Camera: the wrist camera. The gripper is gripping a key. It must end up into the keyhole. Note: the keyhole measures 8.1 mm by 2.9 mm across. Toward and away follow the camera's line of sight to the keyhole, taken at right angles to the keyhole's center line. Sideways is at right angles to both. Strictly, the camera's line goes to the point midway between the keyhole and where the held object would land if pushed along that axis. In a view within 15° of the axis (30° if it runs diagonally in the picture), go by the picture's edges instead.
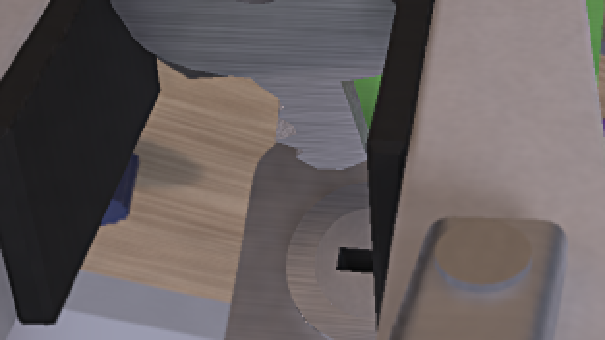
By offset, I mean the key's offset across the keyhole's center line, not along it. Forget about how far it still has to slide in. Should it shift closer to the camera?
No

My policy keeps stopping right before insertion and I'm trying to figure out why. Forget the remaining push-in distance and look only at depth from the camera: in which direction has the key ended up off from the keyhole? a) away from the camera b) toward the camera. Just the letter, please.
b

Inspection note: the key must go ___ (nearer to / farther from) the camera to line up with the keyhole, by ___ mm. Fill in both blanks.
Farther from, 0.8 mm

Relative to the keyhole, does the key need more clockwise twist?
Yes.

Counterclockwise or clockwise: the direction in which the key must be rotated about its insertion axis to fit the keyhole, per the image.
clockwise

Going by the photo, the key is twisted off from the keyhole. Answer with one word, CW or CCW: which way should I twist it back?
CW
